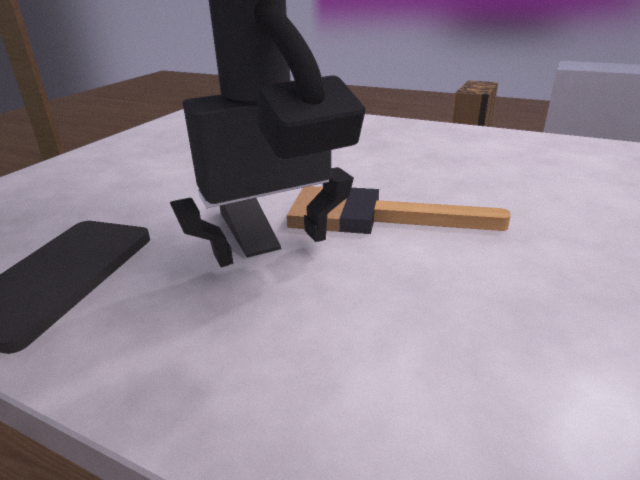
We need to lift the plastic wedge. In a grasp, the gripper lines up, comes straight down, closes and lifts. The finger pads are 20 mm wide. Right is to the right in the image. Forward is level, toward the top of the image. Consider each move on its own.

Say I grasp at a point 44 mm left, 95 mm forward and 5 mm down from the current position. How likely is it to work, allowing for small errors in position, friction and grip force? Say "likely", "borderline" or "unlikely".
borderline

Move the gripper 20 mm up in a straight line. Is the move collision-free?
Yes

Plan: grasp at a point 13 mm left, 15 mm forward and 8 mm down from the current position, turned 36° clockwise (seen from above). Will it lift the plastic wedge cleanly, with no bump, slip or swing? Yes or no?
No

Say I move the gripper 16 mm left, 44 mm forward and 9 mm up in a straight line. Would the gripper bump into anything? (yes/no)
no

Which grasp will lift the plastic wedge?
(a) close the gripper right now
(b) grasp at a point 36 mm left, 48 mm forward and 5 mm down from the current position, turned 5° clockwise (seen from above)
(b)

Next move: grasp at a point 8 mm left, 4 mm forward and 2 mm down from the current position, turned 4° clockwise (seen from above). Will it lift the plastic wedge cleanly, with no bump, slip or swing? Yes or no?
No

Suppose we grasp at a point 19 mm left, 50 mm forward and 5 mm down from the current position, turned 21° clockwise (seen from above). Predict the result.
A finger hits the paintbrush on the way in.

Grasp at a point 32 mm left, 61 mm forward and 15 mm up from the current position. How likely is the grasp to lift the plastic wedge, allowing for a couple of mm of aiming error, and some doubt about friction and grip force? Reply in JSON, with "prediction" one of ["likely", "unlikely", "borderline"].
{"prediction": "unlikely"}
